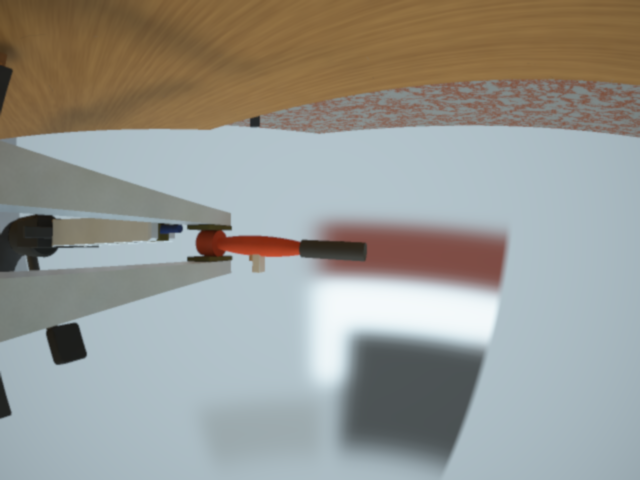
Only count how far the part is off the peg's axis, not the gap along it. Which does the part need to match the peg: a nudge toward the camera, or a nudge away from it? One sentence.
It needs a nudge away from the camera.
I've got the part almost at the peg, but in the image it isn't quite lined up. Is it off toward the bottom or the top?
bottom
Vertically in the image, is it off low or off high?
Low
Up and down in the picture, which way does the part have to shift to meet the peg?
Up
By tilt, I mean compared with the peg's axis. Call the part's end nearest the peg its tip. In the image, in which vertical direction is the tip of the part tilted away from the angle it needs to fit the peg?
Up
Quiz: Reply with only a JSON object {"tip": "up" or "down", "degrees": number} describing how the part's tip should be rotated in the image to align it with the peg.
{"tip": "down", "degrees": 3}
